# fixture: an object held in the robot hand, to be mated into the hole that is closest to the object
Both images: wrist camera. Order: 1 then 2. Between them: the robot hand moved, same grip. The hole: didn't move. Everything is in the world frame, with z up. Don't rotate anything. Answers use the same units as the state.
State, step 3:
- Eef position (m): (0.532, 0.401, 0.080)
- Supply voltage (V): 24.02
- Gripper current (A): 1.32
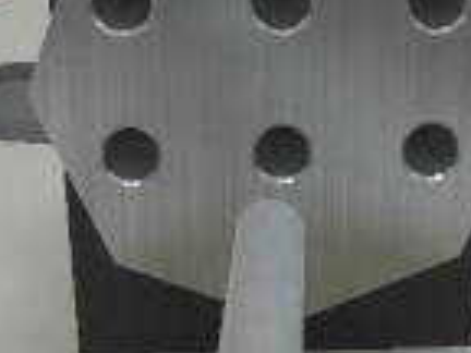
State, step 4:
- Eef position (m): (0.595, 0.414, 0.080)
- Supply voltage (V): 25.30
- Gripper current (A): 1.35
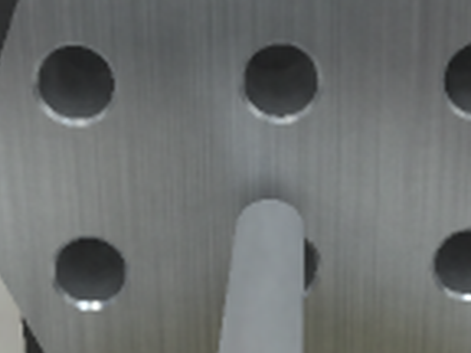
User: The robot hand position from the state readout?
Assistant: (0.595, 0.414, 0.080)
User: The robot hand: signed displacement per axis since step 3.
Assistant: (0.063, 0.013, 0.000)
